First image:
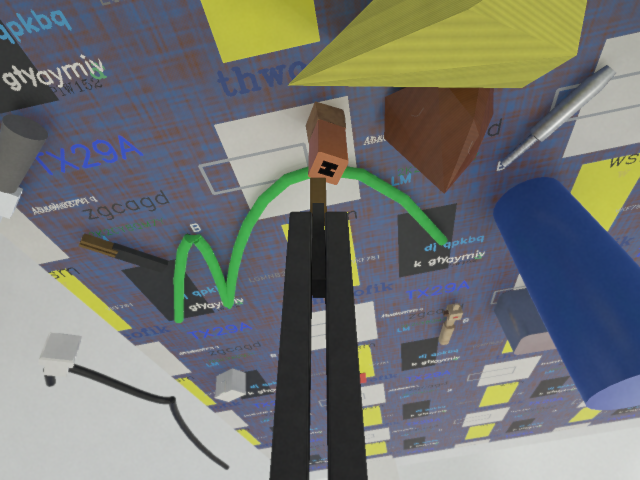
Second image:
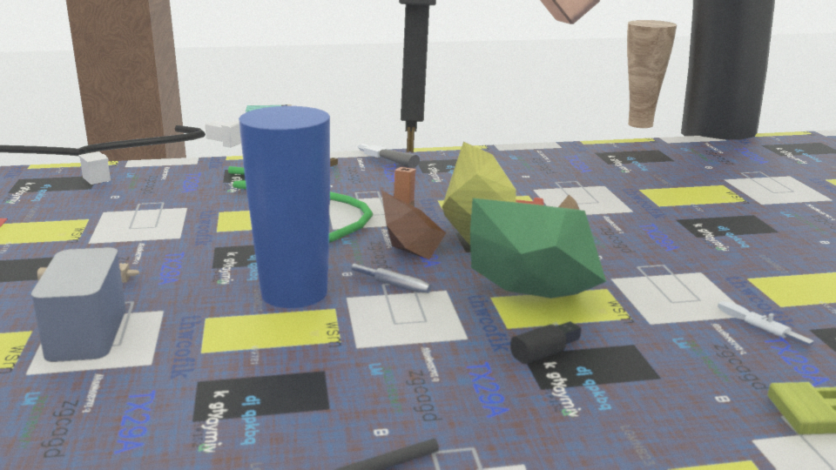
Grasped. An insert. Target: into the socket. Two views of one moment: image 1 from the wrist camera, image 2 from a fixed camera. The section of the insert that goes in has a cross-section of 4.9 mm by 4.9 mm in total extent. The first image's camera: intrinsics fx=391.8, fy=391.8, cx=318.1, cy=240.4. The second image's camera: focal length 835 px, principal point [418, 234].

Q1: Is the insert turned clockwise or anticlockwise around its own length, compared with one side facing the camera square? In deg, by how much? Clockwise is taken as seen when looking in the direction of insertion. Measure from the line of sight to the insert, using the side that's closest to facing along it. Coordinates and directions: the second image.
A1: Hard to tell from this view: somewhere between 43 deg clockwise and 20 deg anticlockwise. I'd look again from closer, or from another side.

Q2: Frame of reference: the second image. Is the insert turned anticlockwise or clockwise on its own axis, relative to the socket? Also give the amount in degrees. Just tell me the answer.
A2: 21 deg anticlockwise

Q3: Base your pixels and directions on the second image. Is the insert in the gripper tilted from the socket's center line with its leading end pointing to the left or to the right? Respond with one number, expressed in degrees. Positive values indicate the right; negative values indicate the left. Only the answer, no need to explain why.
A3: 0

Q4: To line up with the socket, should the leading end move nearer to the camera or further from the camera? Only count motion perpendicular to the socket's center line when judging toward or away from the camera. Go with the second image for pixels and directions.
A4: nearer
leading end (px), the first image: [318, 183]
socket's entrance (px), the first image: [328, 169]
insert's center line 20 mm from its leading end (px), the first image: [318, 227]
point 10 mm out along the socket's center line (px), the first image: [328, 187]
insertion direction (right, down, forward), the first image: [0.00, -0.72, 0.69]
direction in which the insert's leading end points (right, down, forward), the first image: [-0.01, -0.72, 0.69]
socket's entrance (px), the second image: [405, 169]
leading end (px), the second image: [410, 151]
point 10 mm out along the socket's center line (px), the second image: [406, 154]
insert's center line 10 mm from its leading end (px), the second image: [410, 136]
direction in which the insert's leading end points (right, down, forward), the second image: [-0.05, 0.96, 0.29]
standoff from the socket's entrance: 11 mm
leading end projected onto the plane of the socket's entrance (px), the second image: [409, 168]
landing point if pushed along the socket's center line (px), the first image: [318, 162]

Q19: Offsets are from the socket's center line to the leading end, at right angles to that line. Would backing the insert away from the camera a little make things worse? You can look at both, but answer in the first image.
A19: No
